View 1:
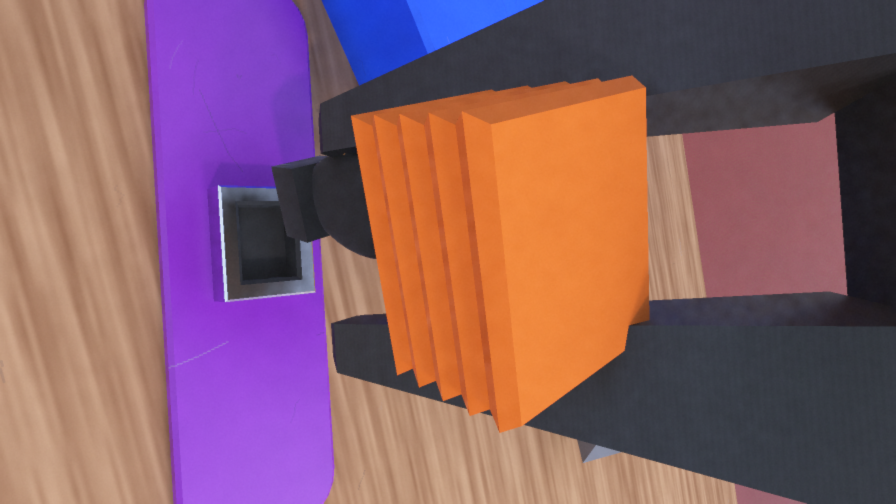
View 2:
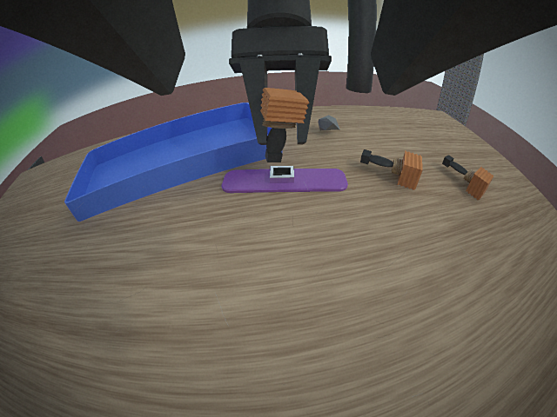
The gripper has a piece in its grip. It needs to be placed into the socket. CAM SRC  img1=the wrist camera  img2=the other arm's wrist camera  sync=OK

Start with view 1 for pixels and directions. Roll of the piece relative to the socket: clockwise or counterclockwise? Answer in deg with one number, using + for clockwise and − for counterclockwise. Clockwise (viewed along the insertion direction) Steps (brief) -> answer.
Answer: Across its tip, its midline runs from (294, 162) to (308, 226)
Matched to the socket, that would run from (302, 161) to (300, 228)
So it's rolled about 15° counterclockwise
Final answer: -15
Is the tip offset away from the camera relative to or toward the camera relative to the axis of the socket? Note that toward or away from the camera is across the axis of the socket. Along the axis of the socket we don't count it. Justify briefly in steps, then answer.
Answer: View 1: tip at (301, 195), socket at (270, 241)
View 2: tip at (272, 159), socket at (281, 171)
Let g be the gap along the axis, d the offset away from view 1's camera, and s the offset downward in view 1
s ≈ -7.5 mm
In view 1 it looks 6.7 mm out along the axis: 0.39 g + 0.92 d + 0.08 s = 6.7
In view 2 it looks 10.5 mm out along the axis: 0.82 g + 0.56 d + 0.08 s = 10.5
Solving: g = 11.4 mm, d = 3.1 mm
Final answer: Away
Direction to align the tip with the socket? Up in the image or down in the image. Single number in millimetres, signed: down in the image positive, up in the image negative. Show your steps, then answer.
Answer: Tip at (301, 195), socket at (270, 241)
Gap along the axis ≈ 11.6 mm
Pushed straight in, it lands at (275, 202)
Its miss has a component of 37.8 px up in the image
Scale that way ≈ 5.05 px/mm
Offset = 37.8 / 5.05 = 7.5 mm
Final answer: 7.5
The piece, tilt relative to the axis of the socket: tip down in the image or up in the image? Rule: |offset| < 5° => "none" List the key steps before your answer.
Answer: Tip at (301, 195)
50 mm back along its center line: (497, 232)
If it were straight, that would be at (498, 144)
The difference has a component of 86.7 px down in the image
At about 8.68 px/mm, that's 86.7 / 8.68 = 10.0 mm
Its rear end leans asin(10.0 / 50) = 12° that way, so its tip points up in the image
Final answer: Up
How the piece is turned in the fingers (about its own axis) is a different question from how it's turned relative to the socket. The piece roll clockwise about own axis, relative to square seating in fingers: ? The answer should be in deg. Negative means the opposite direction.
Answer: -15
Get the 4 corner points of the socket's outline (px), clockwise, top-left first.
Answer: (239, 204), (294, 204), (298, 276), (244, 280)
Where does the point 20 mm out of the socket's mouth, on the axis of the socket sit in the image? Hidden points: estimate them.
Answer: (318, 235)
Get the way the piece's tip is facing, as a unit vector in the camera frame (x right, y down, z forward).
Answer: [-0.65, -0.15, 0.75]
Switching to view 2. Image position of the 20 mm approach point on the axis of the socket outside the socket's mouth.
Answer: (281, 152)
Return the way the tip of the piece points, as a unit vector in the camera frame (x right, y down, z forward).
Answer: [-0.17, 0.71, 0.68]
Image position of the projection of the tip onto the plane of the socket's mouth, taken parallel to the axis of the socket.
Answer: (273, 170)
